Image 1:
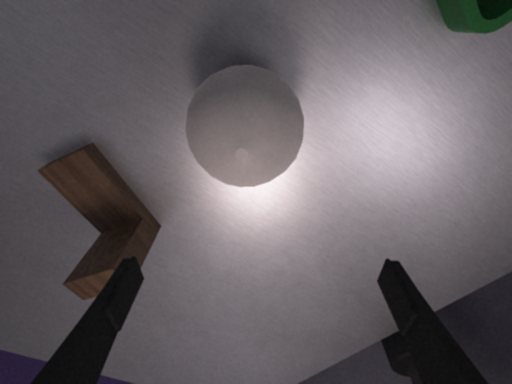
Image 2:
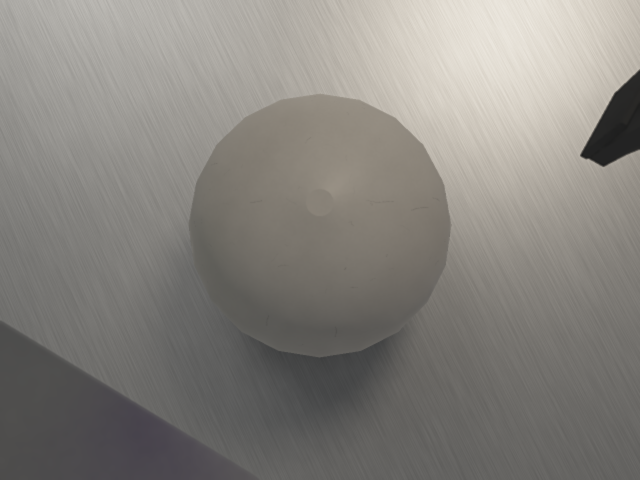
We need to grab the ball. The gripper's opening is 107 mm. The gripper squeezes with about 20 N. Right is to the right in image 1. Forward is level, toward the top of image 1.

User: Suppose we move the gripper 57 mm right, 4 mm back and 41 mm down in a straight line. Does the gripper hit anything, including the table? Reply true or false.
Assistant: false
